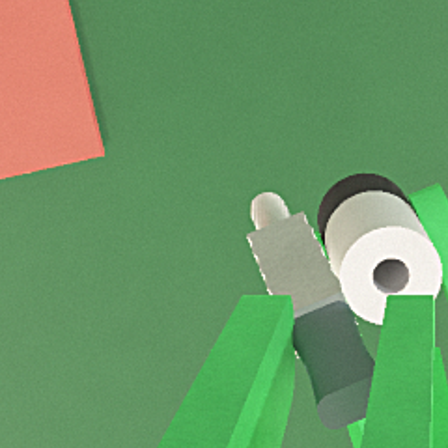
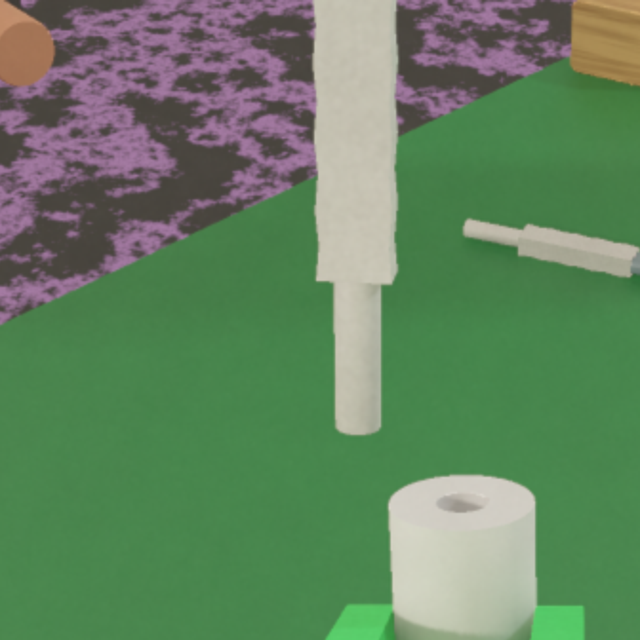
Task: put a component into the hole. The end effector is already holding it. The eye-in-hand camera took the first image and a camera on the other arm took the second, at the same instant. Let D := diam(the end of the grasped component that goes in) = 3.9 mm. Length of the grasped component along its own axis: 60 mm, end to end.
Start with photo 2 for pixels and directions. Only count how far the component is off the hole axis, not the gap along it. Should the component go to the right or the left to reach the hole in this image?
The right
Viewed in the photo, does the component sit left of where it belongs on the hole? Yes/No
Yes
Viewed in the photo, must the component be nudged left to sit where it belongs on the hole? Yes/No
No
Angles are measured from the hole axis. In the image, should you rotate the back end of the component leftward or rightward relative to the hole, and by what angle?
Leftward, 2°
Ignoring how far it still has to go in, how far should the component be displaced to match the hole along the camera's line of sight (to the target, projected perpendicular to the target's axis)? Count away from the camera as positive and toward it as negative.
-14.5 mm
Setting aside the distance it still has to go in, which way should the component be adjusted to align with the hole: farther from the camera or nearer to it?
Nearer
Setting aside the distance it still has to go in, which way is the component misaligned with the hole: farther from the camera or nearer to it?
Farther
